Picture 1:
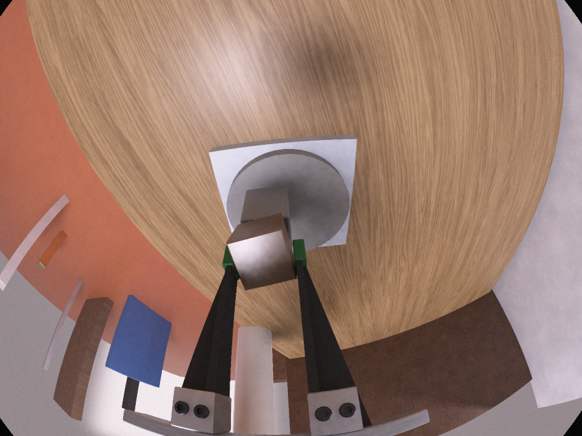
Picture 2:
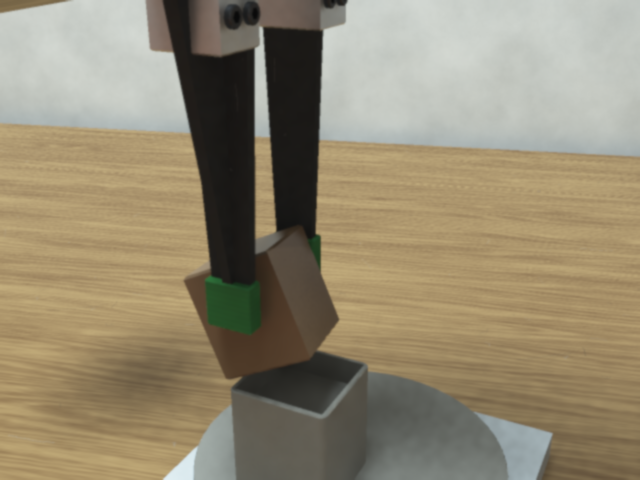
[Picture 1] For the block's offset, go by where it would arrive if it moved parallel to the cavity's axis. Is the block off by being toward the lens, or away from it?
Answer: Toward the lens, 5.2 mm.
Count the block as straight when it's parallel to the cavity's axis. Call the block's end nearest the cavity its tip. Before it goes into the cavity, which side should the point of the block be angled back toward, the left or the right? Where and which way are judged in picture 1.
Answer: It should be angled back toward the left.
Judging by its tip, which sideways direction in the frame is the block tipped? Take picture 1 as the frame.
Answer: Right
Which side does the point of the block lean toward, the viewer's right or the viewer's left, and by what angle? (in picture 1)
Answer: The viewer's right, 3°
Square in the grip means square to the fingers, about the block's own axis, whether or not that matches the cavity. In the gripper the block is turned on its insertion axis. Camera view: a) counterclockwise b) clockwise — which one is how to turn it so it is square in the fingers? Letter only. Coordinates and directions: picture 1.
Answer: b
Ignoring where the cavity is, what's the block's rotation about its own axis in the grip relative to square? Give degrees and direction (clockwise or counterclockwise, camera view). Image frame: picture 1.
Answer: 10° counterclockwise
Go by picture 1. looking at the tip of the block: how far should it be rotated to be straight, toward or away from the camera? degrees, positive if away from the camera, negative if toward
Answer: -24°
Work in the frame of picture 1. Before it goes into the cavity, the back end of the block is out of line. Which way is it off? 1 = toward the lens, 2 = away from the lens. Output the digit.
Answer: 1
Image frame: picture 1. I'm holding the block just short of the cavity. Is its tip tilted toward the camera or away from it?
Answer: Away from the camera.
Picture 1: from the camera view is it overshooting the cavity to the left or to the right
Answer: to the left
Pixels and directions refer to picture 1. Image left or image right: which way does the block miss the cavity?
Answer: Image left
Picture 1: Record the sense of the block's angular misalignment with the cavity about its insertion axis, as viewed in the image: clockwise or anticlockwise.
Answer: anticlockwise
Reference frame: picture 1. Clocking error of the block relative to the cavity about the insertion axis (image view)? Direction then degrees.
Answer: CCW 10 deg
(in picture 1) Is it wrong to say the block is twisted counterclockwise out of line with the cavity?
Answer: No
